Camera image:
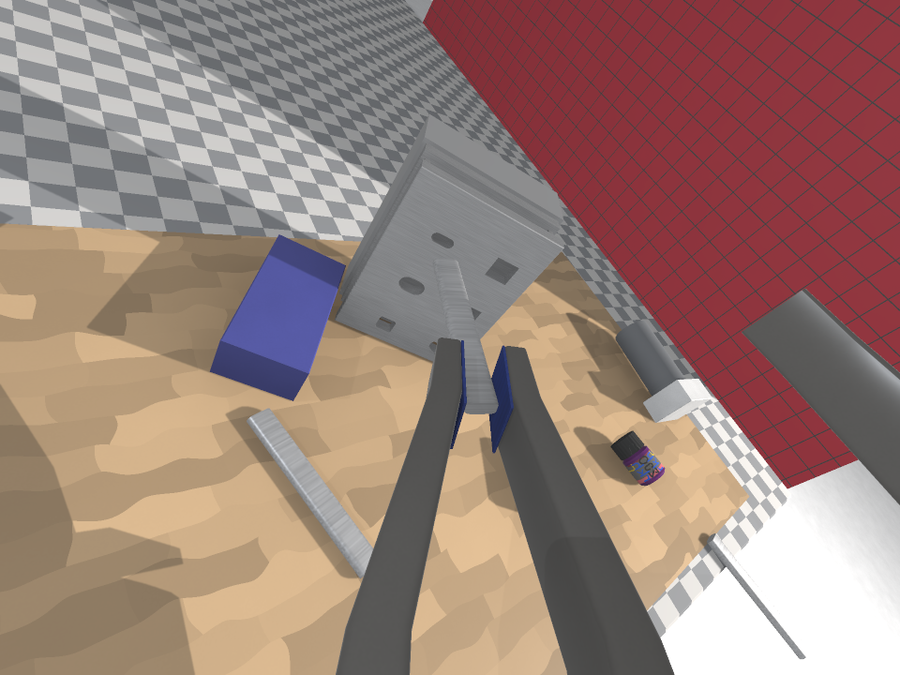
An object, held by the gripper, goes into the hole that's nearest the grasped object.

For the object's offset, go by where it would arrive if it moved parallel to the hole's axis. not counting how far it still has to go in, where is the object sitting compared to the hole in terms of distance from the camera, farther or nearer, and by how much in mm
nearer, 4 mm
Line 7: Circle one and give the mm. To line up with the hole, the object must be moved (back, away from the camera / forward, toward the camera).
Back, away from the camera, 4 mm
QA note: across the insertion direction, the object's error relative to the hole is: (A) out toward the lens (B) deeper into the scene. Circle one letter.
A
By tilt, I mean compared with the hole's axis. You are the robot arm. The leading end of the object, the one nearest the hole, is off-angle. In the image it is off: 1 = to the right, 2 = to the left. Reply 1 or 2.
2
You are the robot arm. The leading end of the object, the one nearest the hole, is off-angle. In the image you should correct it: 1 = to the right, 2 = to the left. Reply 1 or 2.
1
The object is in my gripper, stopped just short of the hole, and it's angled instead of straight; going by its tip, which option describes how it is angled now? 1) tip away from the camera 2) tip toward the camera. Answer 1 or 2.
1
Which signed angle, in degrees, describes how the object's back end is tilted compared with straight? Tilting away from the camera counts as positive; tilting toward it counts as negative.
-3.2°
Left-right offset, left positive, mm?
-2 mm
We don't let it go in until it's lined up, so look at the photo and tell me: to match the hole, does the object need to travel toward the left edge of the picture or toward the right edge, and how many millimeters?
Toward the left edge, 2 mm
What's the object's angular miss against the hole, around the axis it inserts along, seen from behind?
20.4 degrees counterclockwise
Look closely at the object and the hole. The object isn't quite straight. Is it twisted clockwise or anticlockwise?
anticlockwise
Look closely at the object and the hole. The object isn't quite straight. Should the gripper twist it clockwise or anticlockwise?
clockwise
